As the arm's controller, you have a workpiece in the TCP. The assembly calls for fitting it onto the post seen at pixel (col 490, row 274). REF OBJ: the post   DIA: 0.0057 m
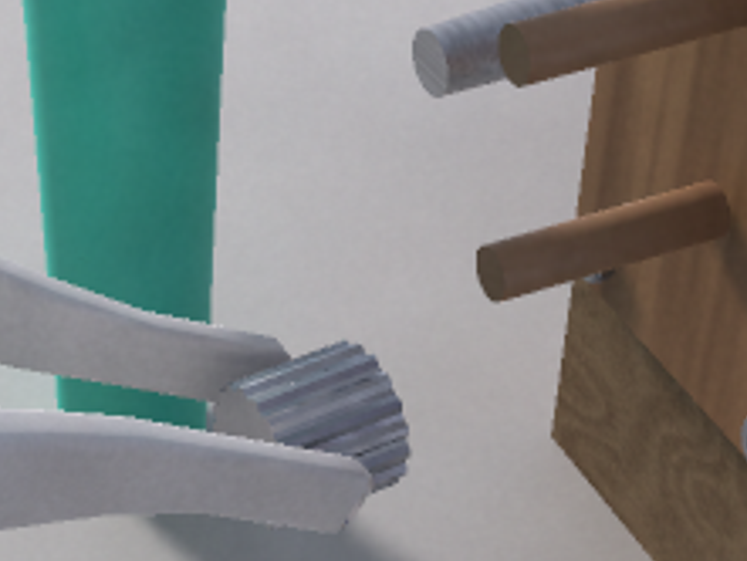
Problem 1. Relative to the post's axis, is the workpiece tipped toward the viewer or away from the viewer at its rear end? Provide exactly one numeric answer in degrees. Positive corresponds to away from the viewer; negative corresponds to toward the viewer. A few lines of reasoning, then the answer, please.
If it were straight, the workpiece would be seen about 68° from end-on
It's seen about 64° from end-on
Its rear end leans 68 - 64 = 4° toward the viewer, so its leading end points away from the viewer
Answer: -4
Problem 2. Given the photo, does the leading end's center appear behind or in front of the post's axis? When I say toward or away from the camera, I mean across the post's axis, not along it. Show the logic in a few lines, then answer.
Leading end at (368, 412), post at (490, 274)
Gap along the axis ≈ 9.2 mm
Pushed straight on, it lands at (449, 388)
Its miss has a component of 70.1 px away from the viewer
Scale that way ≈ 4.21 px/mm
Offset = 70.1 / 4.21 = 16.7 mm
Answer: Behind
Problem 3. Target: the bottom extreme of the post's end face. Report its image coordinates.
(498, 302)
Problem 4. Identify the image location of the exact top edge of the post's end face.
(482, 245)
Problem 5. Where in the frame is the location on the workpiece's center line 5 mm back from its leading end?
(326, 428)
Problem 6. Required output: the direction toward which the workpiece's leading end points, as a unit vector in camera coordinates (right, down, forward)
[0.89, -0.35, 0.29]
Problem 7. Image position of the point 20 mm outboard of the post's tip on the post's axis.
(301, 328)
